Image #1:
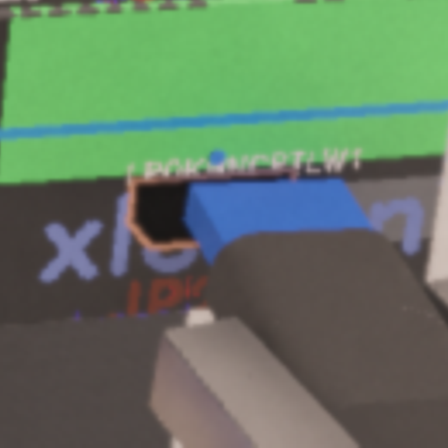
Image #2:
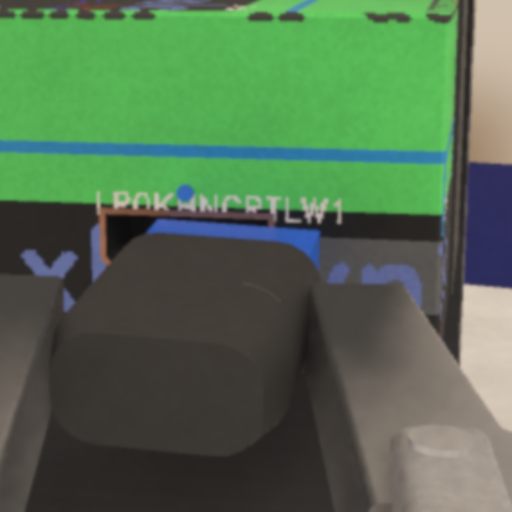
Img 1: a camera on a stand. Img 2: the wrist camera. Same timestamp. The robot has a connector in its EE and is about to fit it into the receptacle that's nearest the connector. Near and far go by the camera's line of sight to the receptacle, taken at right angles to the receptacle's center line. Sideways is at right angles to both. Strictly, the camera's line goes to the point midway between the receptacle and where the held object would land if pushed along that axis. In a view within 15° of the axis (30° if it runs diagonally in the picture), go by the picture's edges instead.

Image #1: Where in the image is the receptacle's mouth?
[210, 209]
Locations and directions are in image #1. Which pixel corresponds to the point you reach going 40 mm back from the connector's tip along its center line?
[391, 427]
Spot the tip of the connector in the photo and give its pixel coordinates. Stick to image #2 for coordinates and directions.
[237, 257]
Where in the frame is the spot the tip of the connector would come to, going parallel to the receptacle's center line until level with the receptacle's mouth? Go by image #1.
[259, 208]
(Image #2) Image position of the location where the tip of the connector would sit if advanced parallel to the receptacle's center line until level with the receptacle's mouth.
[238, 257]
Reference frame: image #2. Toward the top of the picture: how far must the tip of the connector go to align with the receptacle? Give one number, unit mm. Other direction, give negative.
0.3
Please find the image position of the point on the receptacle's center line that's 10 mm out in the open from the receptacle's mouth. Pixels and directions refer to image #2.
[167, 273]
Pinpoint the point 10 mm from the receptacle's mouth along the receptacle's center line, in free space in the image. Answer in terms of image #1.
[239, 255]
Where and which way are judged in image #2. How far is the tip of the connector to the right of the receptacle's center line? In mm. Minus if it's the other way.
6.2
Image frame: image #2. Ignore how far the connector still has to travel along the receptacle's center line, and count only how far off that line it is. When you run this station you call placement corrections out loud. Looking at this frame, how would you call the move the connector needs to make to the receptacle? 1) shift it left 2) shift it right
1
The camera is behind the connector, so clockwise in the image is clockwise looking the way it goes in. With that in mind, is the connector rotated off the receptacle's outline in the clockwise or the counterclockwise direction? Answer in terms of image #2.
It's rotated off in the clockwise direction.
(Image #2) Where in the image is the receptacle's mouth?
[186, 252]
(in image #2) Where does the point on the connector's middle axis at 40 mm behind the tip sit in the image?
[161, 384]
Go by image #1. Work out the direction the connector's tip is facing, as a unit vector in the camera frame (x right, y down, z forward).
[-0.22, -0.39, 0.89]
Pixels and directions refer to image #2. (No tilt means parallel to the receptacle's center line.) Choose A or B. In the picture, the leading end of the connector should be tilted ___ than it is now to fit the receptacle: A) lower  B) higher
A
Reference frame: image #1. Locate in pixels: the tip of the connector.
[260, 209]
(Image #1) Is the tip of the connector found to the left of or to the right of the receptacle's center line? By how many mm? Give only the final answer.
Right, 4.9 mm
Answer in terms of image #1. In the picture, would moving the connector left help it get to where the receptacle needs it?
Yes
